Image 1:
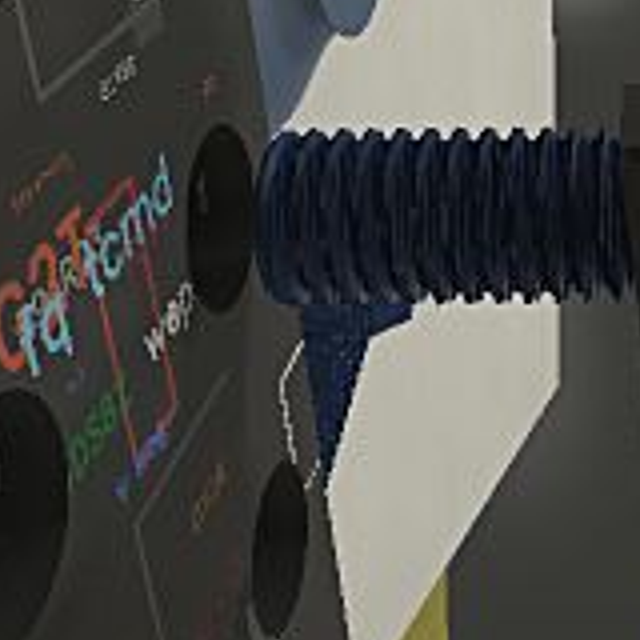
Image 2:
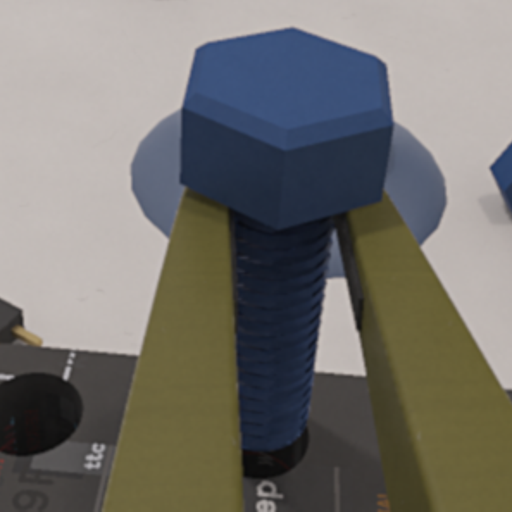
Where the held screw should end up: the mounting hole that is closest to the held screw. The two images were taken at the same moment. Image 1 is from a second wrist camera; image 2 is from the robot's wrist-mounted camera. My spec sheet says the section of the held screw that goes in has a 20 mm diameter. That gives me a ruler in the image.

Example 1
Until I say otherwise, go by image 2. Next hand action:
It's lined up and straight, so slide it straight in.
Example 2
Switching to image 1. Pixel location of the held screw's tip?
(281,217)
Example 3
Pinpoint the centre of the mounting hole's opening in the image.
(223,218)
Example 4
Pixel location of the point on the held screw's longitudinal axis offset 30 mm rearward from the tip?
(553,214)
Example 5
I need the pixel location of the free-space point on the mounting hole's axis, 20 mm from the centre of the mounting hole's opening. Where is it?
(403,216)
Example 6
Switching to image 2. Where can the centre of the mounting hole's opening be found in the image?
(256,433)
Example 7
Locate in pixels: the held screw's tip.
(258,411)
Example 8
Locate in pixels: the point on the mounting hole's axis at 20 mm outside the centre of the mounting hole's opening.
(263,362)
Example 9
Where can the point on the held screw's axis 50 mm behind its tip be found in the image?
(277,209)
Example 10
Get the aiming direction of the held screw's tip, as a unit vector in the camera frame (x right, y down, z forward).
[-0.05, 0.85, 0.52]
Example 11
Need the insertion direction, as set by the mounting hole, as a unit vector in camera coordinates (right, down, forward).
[-0.05, 0.85, 0.52]
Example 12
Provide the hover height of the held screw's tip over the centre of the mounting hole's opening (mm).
6.5 mm
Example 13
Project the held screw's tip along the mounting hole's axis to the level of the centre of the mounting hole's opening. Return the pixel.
(256,433)
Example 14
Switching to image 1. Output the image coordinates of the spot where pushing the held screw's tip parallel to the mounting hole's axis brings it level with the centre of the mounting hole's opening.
(223,217)
